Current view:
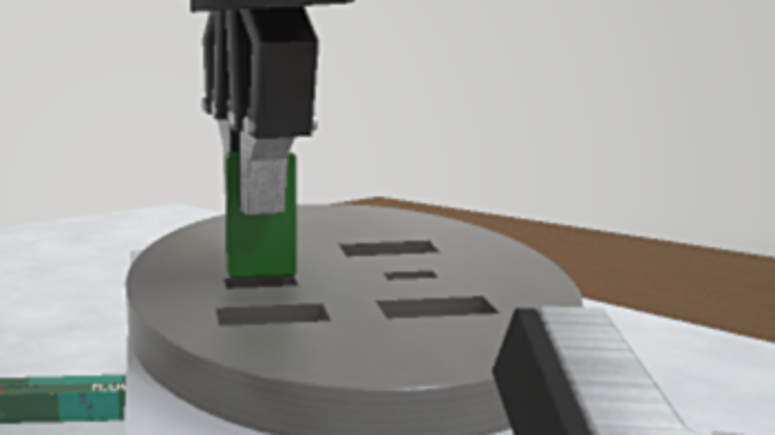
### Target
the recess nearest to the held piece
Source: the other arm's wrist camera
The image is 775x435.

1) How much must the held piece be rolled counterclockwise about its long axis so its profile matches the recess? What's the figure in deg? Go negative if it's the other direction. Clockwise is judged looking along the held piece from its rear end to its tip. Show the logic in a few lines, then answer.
Across its tip, its midline runs from (230, 275) to (291, 273)
Matched to the recess, that would run from (230, 275) to (291, 273)
So it's rolled about 0°
=> 0
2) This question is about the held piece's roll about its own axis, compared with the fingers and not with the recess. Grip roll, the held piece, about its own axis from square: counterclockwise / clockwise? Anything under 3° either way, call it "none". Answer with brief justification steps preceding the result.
Across its tip, its midline runs from (230, 275) to (291, 273)
Square in the fingers, that would run from (231, 277) to (290, 272)
So it's rolled about 8° clockwise
=> Clockwise
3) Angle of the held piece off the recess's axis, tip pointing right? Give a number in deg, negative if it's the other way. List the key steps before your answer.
Tip at (260, 274)
10 mm back along its center line: (260, 242)
If it were straight, that would be at (260, 243)
The difference has a component of 0.2 px left
At about 3.46 px/mm, that's 0.2 / 3.46 = 0.1 mm
Its rear end leans asin(0.1 / 10) = 1° that way, so its tip points right
=> 1
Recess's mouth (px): (260, 281)
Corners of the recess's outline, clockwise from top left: (223, 278), (294, 274), (298, 285), (226, 289)
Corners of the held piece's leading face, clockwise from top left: (229, 273), (289, 271), (292, 276), (231, 278)
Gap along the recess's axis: 2.3 mm
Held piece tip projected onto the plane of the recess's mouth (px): (260, 281)
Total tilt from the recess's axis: 5°
